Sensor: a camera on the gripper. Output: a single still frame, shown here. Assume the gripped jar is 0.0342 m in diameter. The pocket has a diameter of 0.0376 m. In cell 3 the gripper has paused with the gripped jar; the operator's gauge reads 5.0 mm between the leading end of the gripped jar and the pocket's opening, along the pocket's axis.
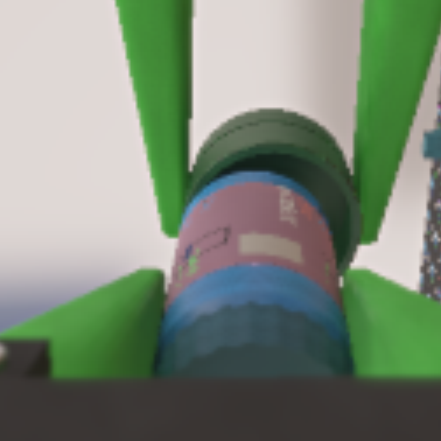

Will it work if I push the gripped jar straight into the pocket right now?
No. Shift the gripped jar 4.2 mm right. Then push it straight in.

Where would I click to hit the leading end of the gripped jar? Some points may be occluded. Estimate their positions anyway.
[254, 238]

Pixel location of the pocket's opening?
[272, 229]

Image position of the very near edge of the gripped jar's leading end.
[253, 176]

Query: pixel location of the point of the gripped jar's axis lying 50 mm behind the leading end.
[254, 357]

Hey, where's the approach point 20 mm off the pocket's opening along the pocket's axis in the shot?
[274, 267]

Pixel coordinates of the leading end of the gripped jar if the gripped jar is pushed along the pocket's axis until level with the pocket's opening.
[254, 229]
